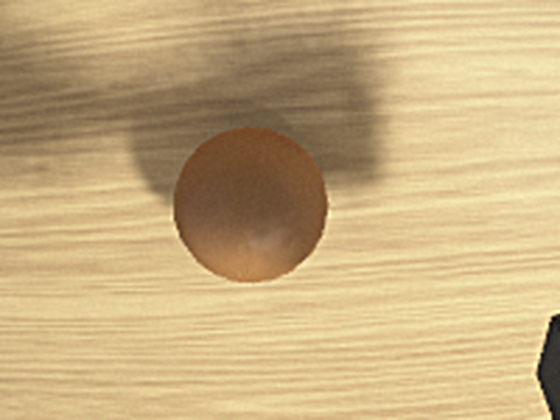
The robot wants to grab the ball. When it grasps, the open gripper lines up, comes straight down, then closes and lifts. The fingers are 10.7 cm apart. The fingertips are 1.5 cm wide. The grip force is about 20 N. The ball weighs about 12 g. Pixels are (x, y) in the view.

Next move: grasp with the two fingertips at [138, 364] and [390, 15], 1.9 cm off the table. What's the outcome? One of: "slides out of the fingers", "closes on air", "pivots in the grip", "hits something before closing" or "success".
success
